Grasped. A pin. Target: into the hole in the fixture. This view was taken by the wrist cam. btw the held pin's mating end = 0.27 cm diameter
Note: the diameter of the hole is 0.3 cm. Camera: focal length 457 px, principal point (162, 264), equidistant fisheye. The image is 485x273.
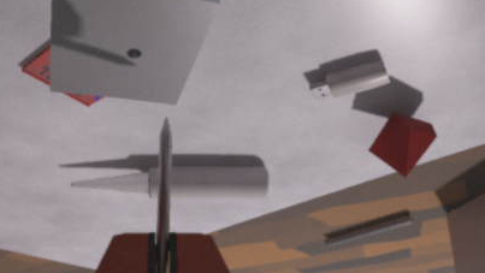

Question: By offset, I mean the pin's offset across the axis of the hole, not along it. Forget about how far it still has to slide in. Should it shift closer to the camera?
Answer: Yes

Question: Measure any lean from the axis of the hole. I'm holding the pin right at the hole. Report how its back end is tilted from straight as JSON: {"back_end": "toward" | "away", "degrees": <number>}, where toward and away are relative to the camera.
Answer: {"back_end": "away", "degrees": 17}

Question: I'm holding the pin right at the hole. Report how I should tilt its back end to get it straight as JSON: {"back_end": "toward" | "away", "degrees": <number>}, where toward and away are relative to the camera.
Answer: {"back_end": "toward", "degrees": 17}

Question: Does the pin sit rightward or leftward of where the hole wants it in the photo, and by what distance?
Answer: Rightward, 7 mm
